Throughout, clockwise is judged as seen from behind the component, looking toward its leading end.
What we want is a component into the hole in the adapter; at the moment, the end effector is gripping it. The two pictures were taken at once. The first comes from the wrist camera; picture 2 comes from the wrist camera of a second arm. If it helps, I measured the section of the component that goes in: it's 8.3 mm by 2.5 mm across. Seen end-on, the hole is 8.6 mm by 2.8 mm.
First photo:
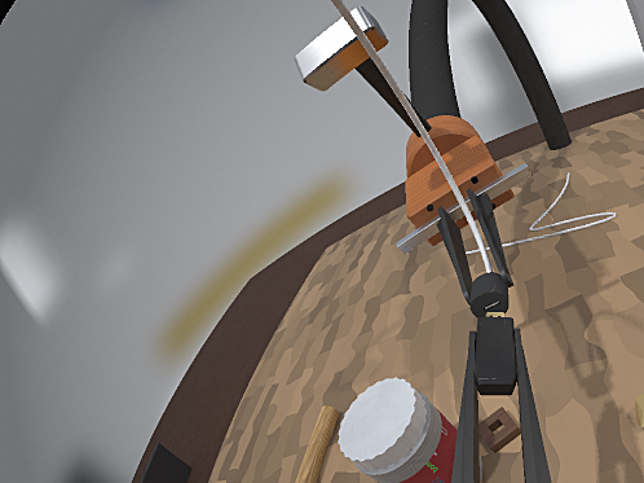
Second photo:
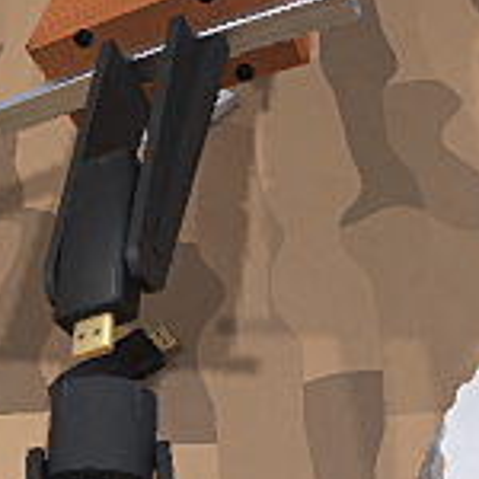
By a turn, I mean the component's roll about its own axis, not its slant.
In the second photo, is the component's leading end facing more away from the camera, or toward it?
Toward
